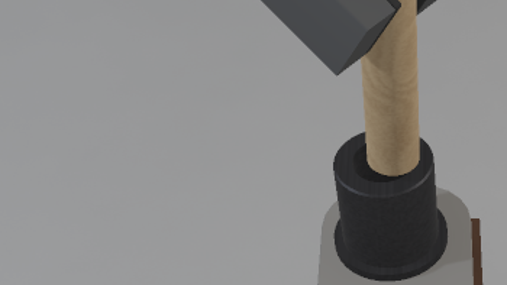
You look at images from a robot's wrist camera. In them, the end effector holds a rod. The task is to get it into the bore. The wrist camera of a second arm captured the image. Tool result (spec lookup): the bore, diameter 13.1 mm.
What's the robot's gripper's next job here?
Swing the rod's upper end 2 deg left, pivoting on its leading end. Move the rod 2.1 mm left and 2.5 mm farther from the camera. Then guide it straight in.
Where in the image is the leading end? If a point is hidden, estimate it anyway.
[393, 159]
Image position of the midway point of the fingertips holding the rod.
[405, 13]
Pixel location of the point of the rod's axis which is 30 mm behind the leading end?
[388, 48]
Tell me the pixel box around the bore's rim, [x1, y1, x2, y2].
[352, 139, 414, 182]
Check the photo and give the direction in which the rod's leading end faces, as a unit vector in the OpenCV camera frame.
[-0.02, 0.69, 0.73]
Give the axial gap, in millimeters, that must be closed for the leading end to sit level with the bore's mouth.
2.4 mm
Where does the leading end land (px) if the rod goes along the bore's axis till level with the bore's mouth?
[394, 167]
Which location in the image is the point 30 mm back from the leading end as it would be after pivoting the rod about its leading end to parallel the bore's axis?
[382, 45]
